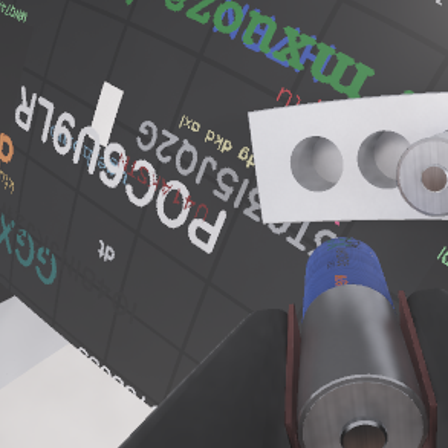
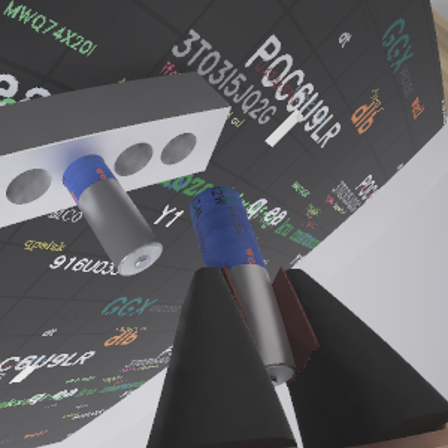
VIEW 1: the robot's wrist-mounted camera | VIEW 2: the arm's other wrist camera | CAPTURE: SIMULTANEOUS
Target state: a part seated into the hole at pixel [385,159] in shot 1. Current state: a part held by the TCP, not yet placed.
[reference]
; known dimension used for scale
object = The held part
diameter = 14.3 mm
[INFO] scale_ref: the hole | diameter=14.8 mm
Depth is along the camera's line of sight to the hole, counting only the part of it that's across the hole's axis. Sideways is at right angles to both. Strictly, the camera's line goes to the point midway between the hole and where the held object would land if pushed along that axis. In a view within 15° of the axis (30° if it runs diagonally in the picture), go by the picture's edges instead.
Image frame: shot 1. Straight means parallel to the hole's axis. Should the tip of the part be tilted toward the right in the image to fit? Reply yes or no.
yes
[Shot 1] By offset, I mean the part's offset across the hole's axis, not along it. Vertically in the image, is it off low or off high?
Low
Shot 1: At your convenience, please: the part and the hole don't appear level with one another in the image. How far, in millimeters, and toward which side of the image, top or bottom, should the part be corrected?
Toward the top, 17.4 mm
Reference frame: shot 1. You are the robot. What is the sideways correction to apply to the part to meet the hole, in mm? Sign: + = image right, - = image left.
-1.5 mm
